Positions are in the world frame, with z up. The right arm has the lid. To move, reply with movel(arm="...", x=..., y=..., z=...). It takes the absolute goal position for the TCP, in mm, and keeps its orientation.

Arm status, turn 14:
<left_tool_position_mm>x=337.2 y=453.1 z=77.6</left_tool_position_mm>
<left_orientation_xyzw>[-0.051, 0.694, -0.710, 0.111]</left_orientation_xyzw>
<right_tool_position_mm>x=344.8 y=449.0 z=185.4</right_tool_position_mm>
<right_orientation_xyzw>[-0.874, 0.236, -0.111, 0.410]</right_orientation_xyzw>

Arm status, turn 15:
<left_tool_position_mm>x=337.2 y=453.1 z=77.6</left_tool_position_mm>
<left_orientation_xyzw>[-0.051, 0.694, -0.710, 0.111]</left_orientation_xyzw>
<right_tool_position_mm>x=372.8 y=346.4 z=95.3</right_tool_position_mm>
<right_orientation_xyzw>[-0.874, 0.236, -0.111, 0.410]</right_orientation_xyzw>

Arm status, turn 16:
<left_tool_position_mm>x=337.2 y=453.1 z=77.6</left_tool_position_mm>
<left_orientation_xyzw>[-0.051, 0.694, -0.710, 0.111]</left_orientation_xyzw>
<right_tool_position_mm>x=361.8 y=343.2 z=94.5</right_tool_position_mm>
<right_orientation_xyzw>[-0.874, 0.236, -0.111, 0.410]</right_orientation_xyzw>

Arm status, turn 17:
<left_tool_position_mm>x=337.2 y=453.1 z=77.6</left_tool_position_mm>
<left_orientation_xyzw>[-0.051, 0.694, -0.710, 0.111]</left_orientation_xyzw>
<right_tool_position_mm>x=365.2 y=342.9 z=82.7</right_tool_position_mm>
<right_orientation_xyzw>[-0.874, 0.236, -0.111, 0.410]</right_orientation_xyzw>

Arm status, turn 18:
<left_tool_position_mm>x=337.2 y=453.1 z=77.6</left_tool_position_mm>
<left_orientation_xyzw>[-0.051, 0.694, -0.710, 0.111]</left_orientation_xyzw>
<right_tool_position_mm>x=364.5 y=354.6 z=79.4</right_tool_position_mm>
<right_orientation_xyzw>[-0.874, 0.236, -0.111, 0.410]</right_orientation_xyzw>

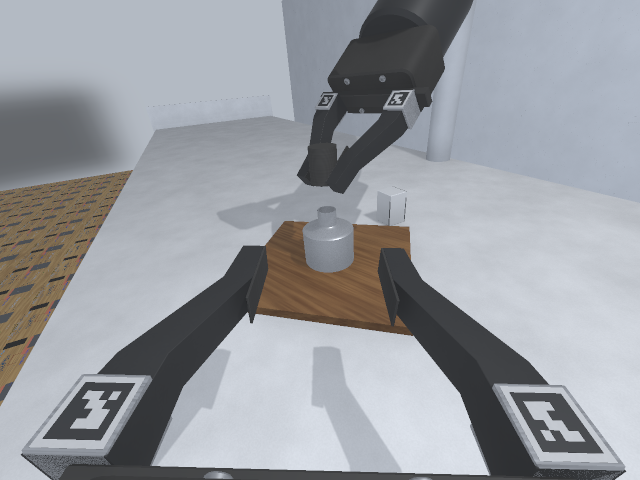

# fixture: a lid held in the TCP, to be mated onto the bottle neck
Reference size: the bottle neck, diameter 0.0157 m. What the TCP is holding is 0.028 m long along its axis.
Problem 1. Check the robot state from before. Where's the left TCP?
x=337.2 y=453.1 z=77.6
